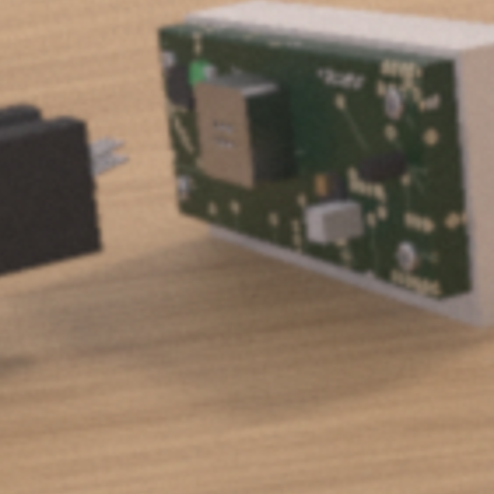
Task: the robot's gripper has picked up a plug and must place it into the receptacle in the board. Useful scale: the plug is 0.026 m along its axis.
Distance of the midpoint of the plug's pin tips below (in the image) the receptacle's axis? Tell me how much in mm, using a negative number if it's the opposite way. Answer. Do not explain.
-1.2

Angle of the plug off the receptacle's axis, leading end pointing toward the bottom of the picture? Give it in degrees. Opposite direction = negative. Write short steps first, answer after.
Leading end at (117, 148)
10 mm back along its center line: (62, 175)
If it were straight, that would be at (57, 161)
The difference has a component of 14.2 px toward the bottom of the picture
At about 6.57 px/mm, that's 14.2 / 6.57 = 2.2 mm
Its back end leans asin(2.2 / 10) = 13° that way, so its leading end points toward the top of the picture
So: -13

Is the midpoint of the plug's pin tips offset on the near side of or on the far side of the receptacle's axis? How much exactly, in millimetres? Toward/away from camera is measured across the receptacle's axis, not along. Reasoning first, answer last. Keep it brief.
Leading end at (117, 148), receptacle at (223, 133)
Gap along the axis ≈ 16.0 mm
Pushed straight in, it lands at (211, 128)
Its miss has a component of 10.6 px to the far side
Scale that way ≈ 2.68 px/mm
Offset = 10.6 / 2.68 = 4.0 mm
So: far side, 4.0 mm

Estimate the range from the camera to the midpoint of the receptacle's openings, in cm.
33.9 cm

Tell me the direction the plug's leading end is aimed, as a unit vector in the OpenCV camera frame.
[0.87, -0.44, 0.23]

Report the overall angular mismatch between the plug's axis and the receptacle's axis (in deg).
13°
